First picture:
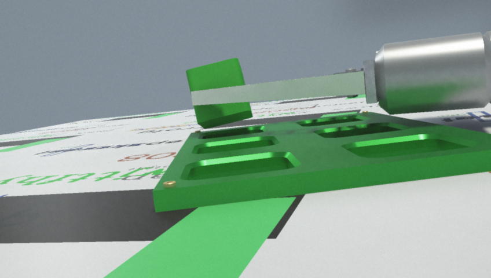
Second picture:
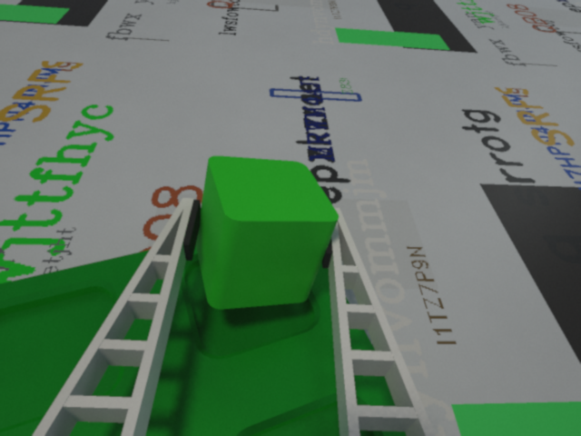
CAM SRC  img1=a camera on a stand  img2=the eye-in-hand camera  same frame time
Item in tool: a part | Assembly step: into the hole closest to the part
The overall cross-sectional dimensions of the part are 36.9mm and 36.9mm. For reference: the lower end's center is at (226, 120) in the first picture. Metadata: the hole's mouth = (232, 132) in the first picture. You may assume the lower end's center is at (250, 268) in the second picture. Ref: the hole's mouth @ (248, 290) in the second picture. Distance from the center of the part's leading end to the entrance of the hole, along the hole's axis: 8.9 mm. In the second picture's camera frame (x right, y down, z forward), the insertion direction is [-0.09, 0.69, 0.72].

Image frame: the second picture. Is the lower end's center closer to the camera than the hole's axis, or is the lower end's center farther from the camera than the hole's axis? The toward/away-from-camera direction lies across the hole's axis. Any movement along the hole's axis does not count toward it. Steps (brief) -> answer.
The second picture: lower end at (250, 268), hole at (248, 290)
The first picture: lower end at (226, 120), hole at (232, 132)
Let g be the gap along the axis, d the offset away from the second picture's camera, and s the offset to the right in the second picture
s ≈ 0.7 mm
In the second picture it looks 8.2 mm out along the axis: 0.55 g + 0.83 d = 8.2
In the first picture it looks 9.0 mm out along the axis: 1.0 g + 0.03 d + 0.09 s = 9.0
Solving: g = 8.8 mm, d = 4.0 mm
=> Farther
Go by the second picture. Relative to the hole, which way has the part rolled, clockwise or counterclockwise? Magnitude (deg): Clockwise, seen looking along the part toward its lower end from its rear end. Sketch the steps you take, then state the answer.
Across its lower end, its midline runs from (201, 270) to (294, 266)
Matched to the hole, that would run from (201, 273) to (293, 263)
So it's rolled about 5° clockwise
=> Clockwise, 5 degrees
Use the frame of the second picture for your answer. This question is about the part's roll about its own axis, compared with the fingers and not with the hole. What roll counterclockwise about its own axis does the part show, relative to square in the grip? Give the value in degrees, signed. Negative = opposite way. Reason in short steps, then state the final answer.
Across its lower end, its midline runs from (201, 270) to (294, 266)
Square in the fingers, that would run from (201, 259) to (297, 276)
So it's rolled about 18° counterclockwise
=> +18
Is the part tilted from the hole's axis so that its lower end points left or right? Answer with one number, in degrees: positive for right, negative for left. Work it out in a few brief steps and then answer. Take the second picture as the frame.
Lower end at (250, 268)
30 mm back along its center line: (267, 203)
If it were straight, that would be at (251, 212)
The difference has a component of 16.2 px right
At about 3.03 px/mm, that's 16.2 / 3.03 = 5.3 mm
Its rear end leans asin(5.3 / 30) = 10° that way, so its lower end points left
=> -10
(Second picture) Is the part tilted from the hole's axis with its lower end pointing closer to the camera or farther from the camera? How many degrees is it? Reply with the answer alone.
Closer, 10 degrees
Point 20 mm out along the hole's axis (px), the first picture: (229, 103)
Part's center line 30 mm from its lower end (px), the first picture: (216, 79)
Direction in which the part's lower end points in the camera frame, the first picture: [0.23, 0.97, -0.11]
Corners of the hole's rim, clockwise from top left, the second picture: (180, 261), (280, 237), (321, 321), (205, 359)
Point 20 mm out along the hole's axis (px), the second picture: (248, 258)
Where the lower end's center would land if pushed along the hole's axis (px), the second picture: (250, 281)
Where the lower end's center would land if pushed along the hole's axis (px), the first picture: (227, 132)
